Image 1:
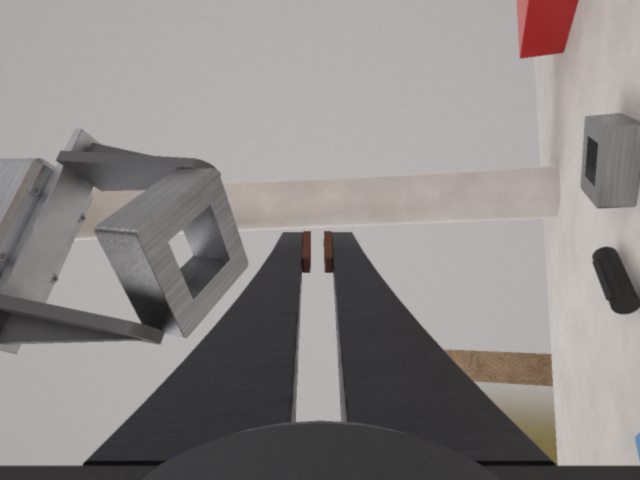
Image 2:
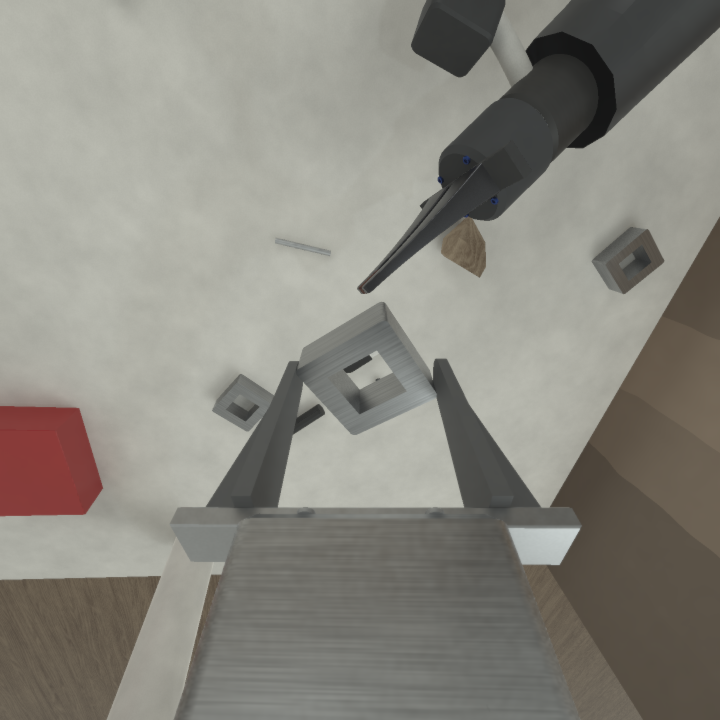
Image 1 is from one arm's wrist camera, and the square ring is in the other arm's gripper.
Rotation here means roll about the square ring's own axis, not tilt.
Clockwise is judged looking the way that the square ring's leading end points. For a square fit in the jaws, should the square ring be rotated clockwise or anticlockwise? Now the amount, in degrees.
32 degrees clockwise
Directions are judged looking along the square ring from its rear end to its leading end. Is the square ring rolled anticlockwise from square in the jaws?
yes
